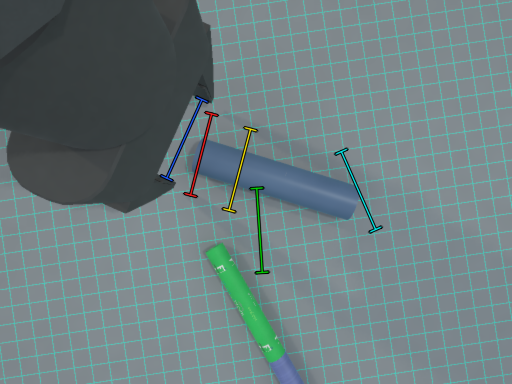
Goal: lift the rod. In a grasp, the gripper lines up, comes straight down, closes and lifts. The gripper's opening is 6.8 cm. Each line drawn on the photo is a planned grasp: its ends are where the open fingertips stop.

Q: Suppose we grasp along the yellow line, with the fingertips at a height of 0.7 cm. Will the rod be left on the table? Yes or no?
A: No
